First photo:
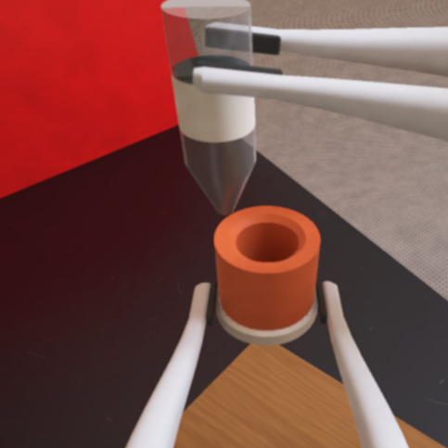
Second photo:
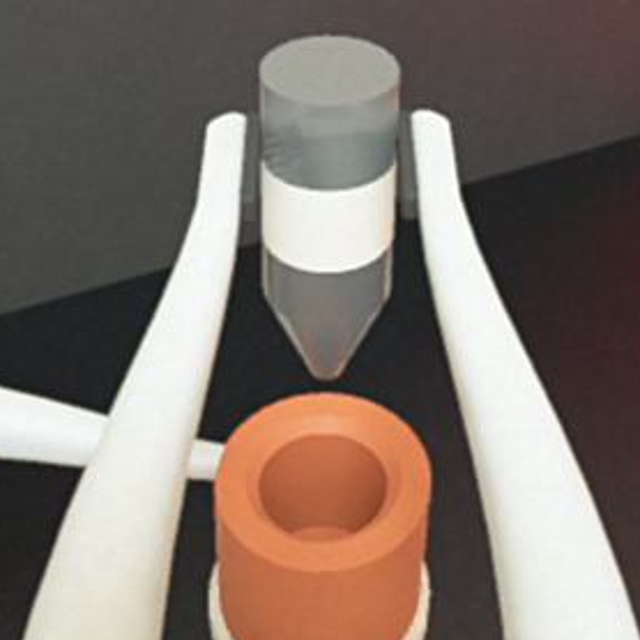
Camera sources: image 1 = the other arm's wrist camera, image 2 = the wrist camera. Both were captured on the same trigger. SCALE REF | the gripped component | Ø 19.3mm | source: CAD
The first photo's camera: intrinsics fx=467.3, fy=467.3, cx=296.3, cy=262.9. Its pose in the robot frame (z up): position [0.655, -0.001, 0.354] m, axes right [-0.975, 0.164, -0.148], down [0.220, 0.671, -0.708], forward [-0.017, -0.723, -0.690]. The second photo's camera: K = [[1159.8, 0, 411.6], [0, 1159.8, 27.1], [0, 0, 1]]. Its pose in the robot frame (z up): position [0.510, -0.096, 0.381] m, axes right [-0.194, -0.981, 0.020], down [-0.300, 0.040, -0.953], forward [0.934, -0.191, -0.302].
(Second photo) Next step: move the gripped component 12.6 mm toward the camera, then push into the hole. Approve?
Yes. It's already straight, so go ahead.
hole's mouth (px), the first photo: [267, 236]
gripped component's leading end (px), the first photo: [225, 210]
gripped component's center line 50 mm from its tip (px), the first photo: [208, 31]
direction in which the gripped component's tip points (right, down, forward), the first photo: [-0.03, 0.73, 0.68]
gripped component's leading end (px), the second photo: [326, 368]
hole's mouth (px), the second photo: [323, 475]
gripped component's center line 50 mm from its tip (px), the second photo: [329, 101]
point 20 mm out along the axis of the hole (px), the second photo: [326, 381]
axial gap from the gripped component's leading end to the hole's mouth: 10.0 mm
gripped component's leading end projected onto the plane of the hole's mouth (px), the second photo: [324, 412]
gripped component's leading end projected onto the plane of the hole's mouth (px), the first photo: [227, 236]

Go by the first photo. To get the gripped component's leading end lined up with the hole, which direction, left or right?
right

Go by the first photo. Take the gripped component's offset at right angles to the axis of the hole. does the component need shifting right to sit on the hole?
yes
